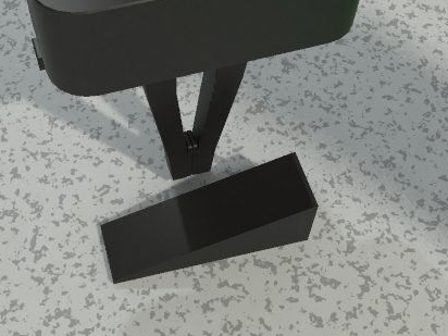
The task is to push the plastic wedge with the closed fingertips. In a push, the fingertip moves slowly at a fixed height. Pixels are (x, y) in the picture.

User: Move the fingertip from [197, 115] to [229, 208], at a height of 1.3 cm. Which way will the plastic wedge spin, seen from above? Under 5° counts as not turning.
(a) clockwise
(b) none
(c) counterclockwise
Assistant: b
